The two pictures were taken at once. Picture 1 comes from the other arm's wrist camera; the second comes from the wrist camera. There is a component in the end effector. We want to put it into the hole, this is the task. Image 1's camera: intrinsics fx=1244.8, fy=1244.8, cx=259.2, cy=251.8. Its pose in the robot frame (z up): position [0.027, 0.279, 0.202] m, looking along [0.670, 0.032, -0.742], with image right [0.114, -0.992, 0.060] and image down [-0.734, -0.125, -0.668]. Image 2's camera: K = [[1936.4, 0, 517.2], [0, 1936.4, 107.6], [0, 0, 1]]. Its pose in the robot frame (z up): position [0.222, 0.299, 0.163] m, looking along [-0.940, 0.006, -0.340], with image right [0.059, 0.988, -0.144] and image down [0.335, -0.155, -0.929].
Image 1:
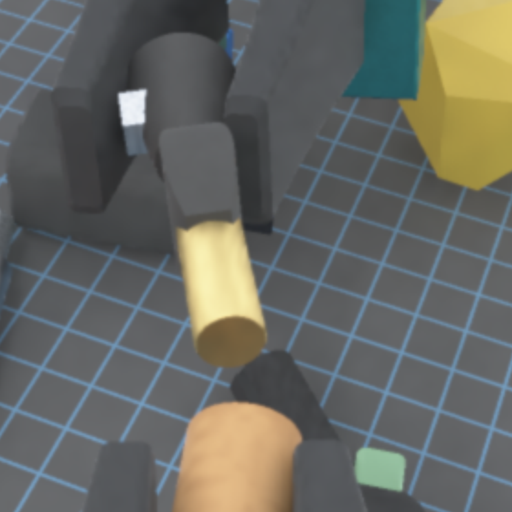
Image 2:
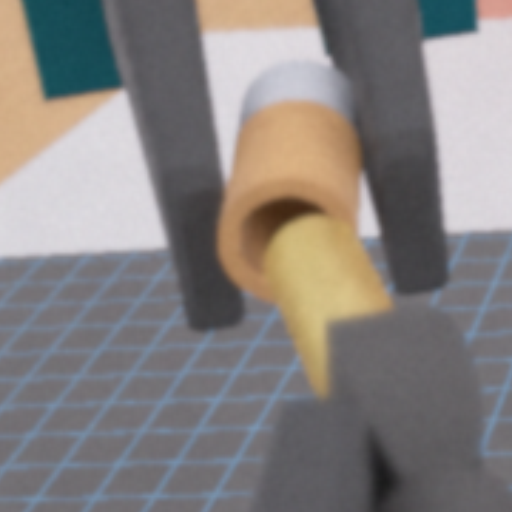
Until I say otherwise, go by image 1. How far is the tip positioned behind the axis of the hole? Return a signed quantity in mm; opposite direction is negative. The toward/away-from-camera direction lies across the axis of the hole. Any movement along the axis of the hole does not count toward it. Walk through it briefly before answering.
Image 1: tip at (231, 342), hole at (244, 439)
Image 2: tip at (312, 257), hole at (289, 242)
Let g be the gap along the axis, d the offset away from image 1's camera, and s the offset to the right in image 1
s ≈ -2.6 mm
In image 1 it looks 8.7 mm out along the axis: 0.81 g - 0.59 d - 0.01 s = 8.7
In image 2 it looks 0.9 mm out along the axis: 0.45 g + 0.85 d + 0.28 s = 0.9
Solving: g = 8.7 mm, d = -2.7 mm
So: -2.7

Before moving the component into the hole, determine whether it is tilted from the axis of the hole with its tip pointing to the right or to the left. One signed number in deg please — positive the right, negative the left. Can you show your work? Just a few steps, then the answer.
Tip at (231, 342)
30 mm back along its center line: (195, 162)
If it were straight, that would be at (265, 137)
The difference has a component of 66.0 px to the left
At about 9.0 px/mm, that's 66.0 / 9.0 = 7.3 mm
Its tail end leans asin(7.3 / 30) = 14° that way, so its tip points to the right
So: 14

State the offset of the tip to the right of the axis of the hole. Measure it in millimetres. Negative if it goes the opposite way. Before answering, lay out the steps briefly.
Tip at (231, 342), hole at (244, 439)
Gap along the axis ≈ 8.8 mm
Pushed straight in, it lands at (218, 416)
Its miss has a component of 29.5 px to the left
Scale that way ≈ 11.24 px/mm
Offset = 29.5 / 11.24 = 2.6 mm
So: -2.6

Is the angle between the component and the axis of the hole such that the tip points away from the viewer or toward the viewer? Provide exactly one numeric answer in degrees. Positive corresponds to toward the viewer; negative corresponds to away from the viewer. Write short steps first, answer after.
Tip at (231, 342)
30 mm back along its center line: (195, 162)
If it were straight, that would be at (265, 137)
The difference has a component of 28.4 px away from the viewer
At about 6.85 px/mm, that's 28.4 / 6.85 = 4.1 mm
Its tail end leans asin(4.1 / 30) = 8° that way, so its tip points toward the viewer
So: 8
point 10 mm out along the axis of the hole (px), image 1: (257, 354)
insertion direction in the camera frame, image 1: [-0.11, 0.70, -0.71]
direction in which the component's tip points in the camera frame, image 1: [0.15, 0.61, -0.77]
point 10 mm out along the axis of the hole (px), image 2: (283, 306)
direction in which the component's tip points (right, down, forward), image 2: [-0.33, -0.44, 0.83]
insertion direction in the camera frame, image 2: [-0.07, -0.38, 0.92]
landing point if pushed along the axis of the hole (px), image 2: (315, 203)

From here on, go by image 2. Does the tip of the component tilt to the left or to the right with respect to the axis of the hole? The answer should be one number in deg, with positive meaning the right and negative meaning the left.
-16
